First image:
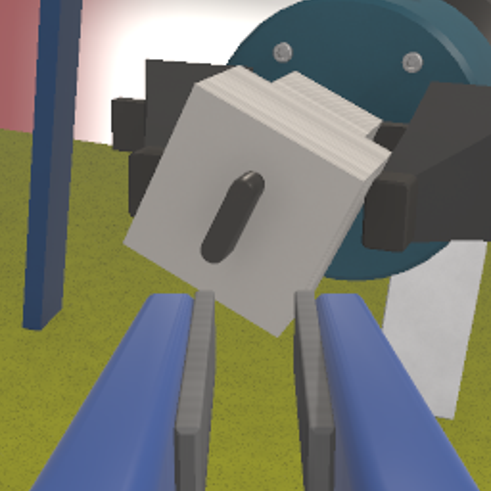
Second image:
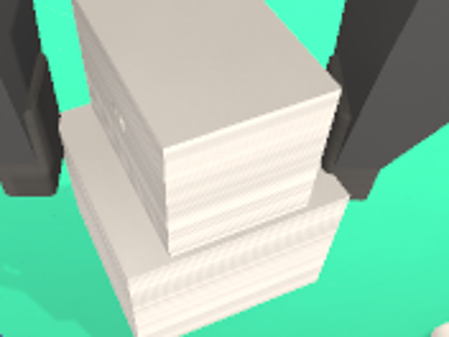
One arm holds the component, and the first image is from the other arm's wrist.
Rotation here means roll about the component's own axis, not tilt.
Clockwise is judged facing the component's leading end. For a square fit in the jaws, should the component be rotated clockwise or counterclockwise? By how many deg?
Counterclockwise, 25°

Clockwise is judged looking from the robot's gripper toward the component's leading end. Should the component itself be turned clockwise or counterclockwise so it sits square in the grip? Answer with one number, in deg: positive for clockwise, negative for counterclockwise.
25
